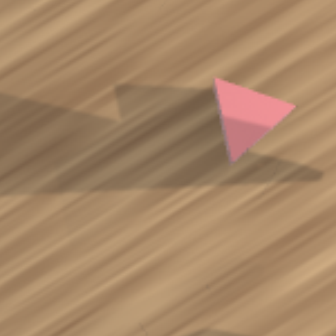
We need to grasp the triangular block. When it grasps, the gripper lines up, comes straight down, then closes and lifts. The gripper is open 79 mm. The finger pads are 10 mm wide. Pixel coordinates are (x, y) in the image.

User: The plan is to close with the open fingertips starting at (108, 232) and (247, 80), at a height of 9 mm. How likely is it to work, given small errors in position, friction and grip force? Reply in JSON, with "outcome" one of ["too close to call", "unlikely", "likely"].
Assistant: {"outcome": "too close to call"}
